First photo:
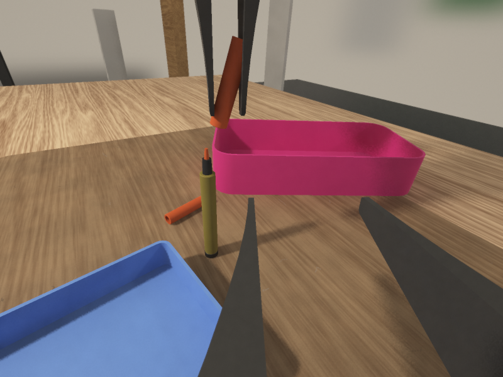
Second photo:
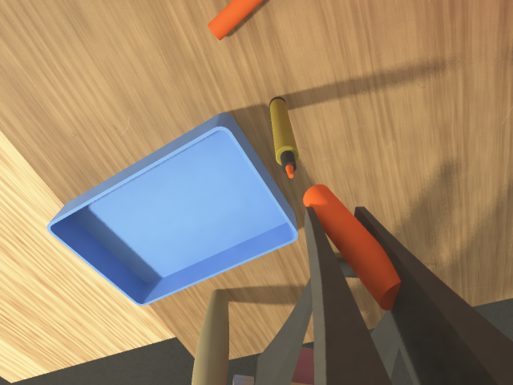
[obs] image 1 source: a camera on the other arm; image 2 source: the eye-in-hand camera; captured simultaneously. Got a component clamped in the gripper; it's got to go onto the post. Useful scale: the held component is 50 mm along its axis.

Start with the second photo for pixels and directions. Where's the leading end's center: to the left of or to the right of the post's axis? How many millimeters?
8.1 mm right
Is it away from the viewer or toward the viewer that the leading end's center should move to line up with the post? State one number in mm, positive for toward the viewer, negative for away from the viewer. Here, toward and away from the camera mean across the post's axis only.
2.3
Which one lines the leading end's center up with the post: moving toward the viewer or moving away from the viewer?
Toward
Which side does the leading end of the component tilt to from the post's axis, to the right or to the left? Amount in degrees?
16° left
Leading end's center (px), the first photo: (218, 125)
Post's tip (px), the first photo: (206, 148)
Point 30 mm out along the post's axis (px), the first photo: (203, 102)
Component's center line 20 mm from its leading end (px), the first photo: (226, 94)
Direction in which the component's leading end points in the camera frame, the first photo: [-0.32, 0.83, 0.45]
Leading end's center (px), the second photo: (316, 196)
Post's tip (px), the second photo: (291, 176)
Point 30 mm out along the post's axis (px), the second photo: (298, 218)
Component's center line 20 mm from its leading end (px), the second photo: (341, 227)
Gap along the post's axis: 15.6 mm
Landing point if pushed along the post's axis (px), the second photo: (310, 176)
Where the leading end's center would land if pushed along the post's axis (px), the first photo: (218, 148)
